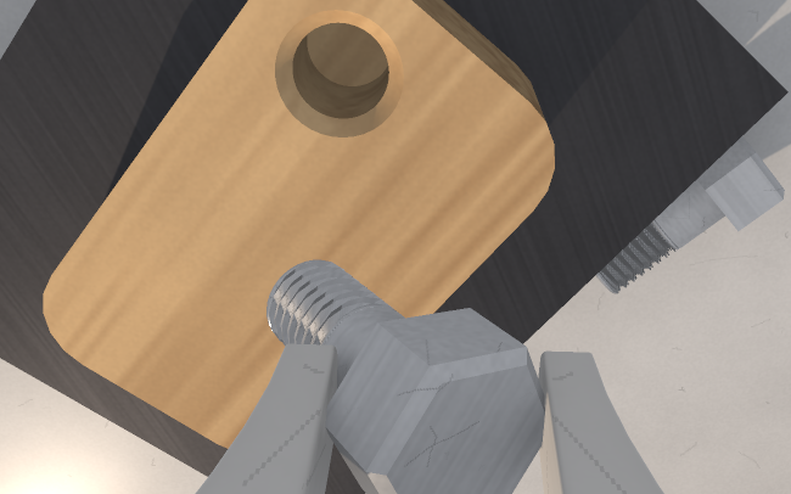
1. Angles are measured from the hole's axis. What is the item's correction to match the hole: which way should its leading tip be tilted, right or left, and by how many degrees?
Right, 29.7 degrees
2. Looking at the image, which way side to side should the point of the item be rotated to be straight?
Right
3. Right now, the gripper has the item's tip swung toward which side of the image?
Left
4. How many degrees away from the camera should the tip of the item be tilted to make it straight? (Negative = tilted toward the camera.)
-13.4°
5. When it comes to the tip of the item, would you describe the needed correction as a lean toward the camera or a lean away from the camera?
Toward
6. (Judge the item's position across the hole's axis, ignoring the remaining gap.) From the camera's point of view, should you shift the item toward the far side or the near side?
The near side
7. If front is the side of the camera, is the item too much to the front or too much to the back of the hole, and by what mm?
Too much to the back, 23 mm.
